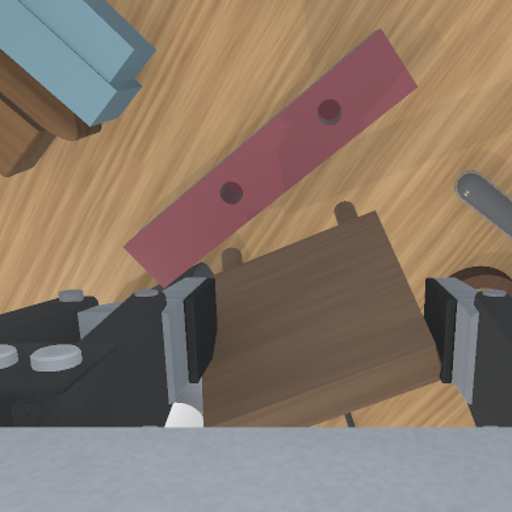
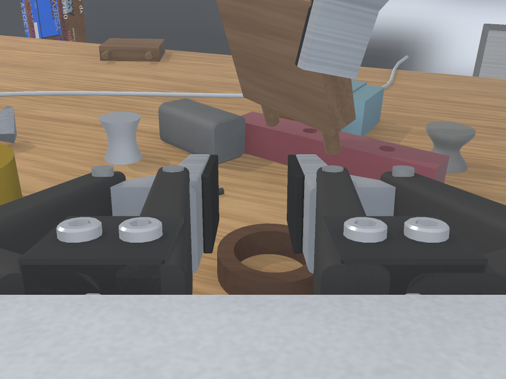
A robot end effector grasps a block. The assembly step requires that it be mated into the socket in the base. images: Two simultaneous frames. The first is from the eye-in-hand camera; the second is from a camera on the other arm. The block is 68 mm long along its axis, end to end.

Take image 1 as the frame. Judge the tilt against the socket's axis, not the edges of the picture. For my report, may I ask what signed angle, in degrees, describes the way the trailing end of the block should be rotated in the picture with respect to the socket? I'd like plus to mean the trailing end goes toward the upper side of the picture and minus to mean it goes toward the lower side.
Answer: +18°

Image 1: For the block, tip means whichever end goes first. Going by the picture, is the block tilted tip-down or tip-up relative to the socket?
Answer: tip-up

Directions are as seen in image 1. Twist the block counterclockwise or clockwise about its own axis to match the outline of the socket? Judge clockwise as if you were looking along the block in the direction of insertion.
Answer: Counterclockwise

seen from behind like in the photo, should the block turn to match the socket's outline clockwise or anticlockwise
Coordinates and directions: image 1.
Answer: anticlockwise
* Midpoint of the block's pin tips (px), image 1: [286, 232]
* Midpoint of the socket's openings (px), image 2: [347, 139]

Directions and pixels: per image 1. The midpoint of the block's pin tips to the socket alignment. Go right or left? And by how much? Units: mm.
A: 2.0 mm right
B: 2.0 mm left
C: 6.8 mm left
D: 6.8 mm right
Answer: B

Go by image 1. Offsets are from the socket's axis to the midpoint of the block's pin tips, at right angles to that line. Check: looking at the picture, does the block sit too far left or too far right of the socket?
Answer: Too far right
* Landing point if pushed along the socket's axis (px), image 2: [300, 144]

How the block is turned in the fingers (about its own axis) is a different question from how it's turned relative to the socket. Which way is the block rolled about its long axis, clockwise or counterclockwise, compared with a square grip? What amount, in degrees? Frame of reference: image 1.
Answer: 19° counterclockwise
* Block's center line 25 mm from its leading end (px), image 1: [298, 283]

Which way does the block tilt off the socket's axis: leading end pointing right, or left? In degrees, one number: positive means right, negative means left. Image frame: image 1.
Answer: -10

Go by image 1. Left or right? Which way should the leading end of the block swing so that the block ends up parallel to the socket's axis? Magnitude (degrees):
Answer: 10° right
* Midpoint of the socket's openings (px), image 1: [279, 154]
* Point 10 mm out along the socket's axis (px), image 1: [276, 160]
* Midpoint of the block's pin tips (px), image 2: [301, 136]
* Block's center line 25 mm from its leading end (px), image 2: [291, 87]

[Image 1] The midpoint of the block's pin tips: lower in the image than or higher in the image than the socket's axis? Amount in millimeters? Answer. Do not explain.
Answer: 23.6 mm lower
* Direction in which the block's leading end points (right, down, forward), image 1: [-0.18, -0.70, 0.69]
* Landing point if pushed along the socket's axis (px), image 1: [287, 228]
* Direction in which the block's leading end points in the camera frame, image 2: [0.23, 0.74, 0.63]

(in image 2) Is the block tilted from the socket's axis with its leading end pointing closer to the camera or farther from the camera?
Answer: Farther

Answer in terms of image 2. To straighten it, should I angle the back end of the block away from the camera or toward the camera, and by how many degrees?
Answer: Away from the camera, 18 degrees
